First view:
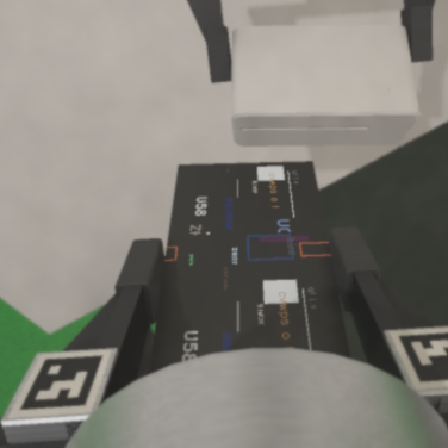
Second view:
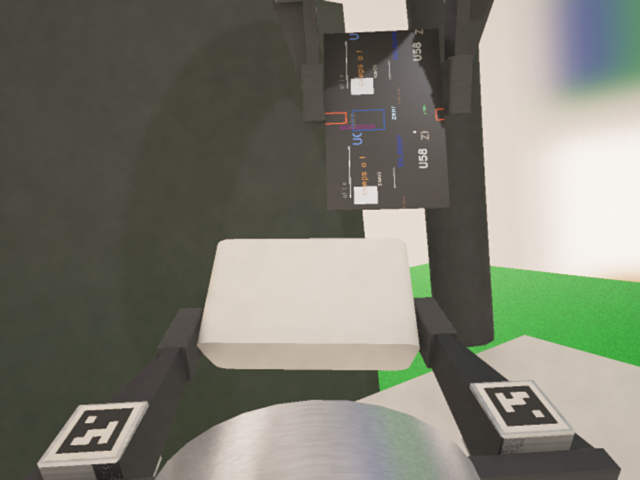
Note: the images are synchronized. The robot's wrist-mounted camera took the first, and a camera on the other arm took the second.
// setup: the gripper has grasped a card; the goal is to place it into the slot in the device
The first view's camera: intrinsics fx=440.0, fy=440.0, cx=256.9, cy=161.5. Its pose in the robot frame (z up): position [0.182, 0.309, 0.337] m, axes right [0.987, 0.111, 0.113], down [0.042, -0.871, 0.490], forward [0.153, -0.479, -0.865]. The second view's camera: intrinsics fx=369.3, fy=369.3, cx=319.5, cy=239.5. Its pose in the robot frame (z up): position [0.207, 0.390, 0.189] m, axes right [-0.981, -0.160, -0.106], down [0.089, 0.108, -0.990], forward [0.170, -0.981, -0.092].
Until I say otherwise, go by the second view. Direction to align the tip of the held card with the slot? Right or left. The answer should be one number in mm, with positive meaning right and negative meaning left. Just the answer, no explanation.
-26.1

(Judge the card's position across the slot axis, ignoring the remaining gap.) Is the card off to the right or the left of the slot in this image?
The right

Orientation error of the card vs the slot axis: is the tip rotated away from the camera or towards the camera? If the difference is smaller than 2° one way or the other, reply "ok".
Away

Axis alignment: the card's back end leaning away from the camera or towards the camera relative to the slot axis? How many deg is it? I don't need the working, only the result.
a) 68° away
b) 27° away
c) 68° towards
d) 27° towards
d

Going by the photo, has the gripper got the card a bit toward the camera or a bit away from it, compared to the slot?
A bit toward the camera, 5.4 mm.
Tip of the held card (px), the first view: (245, 163)
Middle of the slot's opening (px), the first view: (305, 128)
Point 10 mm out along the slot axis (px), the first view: (306, 149)
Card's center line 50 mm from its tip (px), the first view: (248, 269)
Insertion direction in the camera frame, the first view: [-0.02, -0.93, 0.36]
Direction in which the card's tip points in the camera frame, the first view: [-0.04, -0.67, 0.74]
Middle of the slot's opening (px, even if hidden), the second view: (330, 253)
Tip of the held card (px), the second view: (387, 209)
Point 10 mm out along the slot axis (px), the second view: (330, 235)
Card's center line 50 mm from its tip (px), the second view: (383, 103)
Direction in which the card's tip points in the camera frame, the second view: [0.02, 0.99, -0.13]
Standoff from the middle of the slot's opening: 18.6 mm
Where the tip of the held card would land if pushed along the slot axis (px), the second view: (391, 244)
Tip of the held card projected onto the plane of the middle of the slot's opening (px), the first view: (245, 121)

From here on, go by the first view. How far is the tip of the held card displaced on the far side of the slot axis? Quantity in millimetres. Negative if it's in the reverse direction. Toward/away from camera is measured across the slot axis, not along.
-8.9

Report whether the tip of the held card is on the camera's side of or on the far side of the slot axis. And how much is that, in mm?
Camera's side, 8.9 mm

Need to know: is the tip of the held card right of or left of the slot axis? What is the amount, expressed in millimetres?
Left, 25.1 mm

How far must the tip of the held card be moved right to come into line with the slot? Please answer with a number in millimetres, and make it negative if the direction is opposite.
25.1
